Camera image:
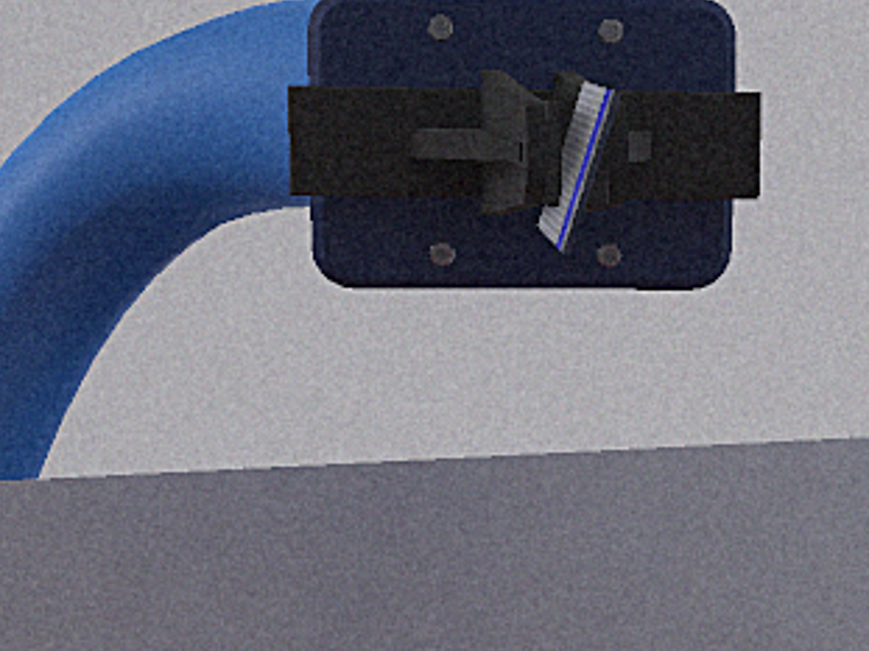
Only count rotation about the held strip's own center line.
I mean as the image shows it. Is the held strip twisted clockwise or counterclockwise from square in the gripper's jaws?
clockwise
